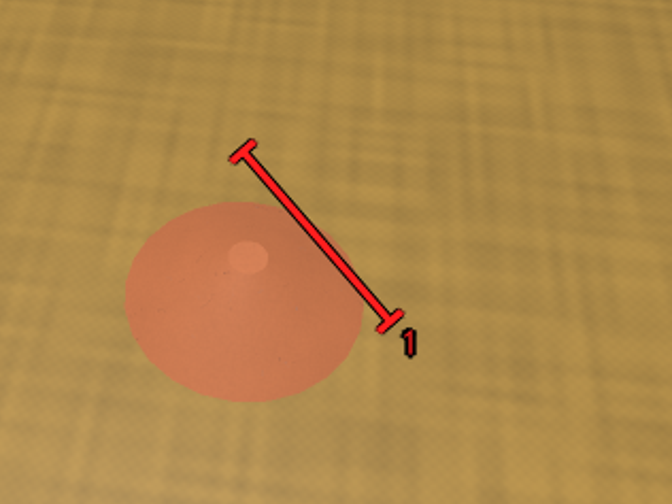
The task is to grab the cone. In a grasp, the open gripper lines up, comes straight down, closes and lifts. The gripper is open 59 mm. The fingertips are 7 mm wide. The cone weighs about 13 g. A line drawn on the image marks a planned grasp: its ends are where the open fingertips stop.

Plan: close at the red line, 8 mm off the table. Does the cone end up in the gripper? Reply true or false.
false
